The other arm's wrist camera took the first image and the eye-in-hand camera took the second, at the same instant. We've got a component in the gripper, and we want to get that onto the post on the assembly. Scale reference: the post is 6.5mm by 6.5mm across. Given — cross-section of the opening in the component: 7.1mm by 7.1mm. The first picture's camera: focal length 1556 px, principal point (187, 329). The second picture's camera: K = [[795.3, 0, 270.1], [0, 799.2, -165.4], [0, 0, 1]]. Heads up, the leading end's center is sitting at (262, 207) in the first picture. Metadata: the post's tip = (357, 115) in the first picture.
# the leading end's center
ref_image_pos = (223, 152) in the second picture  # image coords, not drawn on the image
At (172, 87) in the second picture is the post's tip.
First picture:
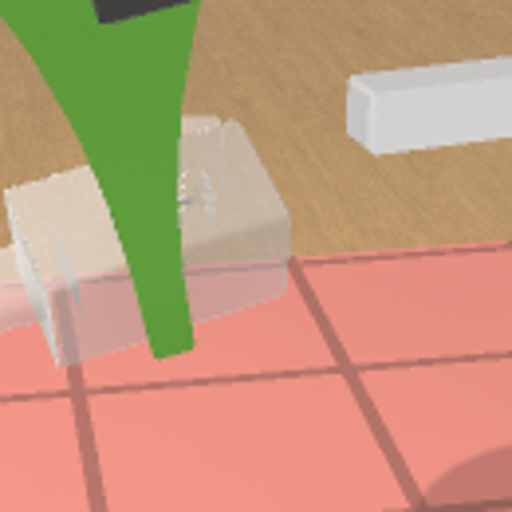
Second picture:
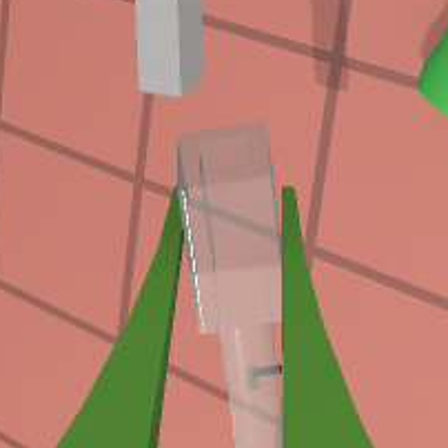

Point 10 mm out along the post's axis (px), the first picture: (265, 127)
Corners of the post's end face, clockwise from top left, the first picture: (347, 82), (369, 97), (368, 149), (346, 133)
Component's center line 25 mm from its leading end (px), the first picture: (23, 283)
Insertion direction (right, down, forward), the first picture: [0.95, -0.15, 0.27]
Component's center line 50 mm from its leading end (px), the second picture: (258, 425)
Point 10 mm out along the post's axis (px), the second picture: (174, 157)
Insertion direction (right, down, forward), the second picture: [-0.03, -1.00, -0.08]
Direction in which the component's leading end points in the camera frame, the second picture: [-0.10, -0.97, -0.24]
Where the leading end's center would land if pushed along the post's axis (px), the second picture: (220, 73)
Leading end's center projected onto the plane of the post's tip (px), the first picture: (372, 192)

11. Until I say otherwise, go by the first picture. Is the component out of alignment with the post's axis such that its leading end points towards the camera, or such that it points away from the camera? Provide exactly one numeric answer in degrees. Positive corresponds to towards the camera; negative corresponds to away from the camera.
3

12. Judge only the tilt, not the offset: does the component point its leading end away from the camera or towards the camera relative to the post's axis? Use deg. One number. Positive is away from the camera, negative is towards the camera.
-3

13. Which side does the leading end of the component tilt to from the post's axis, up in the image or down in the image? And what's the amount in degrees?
Up, 9°

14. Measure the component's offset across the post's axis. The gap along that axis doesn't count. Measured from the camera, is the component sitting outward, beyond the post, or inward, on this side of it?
Inward

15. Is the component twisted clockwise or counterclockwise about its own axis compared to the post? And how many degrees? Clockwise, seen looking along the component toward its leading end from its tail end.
Clockwise, 29°

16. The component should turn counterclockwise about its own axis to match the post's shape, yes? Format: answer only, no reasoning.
Yes

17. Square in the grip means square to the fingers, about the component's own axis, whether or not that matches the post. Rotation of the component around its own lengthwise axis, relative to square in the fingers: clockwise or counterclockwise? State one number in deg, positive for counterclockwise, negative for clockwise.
-6

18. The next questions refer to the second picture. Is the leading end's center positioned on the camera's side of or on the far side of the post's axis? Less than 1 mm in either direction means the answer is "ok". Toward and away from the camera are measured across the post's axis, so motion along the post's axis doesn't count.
Far side

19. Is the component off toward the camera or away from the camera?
away from the camera
